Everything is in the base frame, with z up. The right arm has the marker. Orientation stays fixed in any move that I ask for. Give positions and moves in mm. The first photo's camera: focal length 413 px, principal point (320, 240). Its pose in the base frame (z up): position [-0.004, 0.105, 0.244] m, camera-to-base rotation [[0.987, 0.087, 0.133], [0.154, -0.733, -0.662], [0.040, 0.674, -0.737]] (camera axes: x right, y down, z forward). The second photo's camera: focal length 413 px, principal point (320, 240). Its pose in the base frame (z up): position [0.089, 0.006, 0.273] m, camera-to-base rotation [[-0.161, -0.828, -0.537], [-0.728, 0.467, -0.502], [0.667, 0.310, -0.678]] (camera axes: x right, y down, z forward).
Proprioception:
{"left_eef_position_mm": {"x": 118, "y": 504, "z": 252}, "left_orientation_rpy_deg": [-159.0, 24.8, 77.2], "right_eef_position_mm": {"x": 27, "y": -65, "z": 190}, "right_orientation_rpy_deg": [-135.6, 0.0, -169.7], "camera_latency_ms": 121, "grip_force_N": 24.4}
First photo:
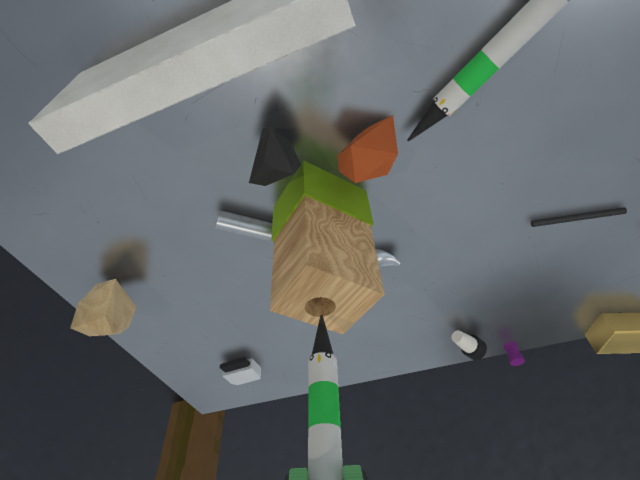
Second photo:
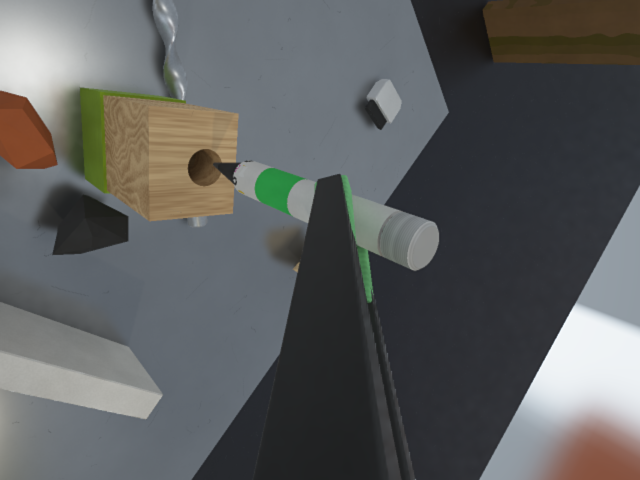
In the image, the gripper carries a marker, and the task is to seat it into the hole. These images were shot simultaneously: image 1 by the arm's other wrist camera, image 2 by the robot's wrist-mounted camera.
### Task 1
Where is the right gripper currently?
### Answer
{"x": 27, "y": -65, "z": 190}

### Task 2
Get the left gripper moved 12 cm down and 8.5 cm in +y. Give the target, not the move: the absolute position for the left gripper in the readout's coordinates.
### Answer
{"x": 118, "y": 589, "z": 132}

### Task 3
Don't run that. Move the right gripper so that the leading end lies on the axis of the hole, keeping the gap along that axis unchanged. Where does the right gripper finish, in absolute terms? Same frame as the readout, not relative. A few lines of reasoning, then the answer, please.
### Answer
Now at {"x": 27, "y": -65, "z": 190}
Move by {"x": -1, "y": 3, "z": 0}
x: 27 - 1 = 26
y: -65 + 3 = -62
z: 190 + 0 = 190
So: {"x": 26, "y": -62, "z": 190}
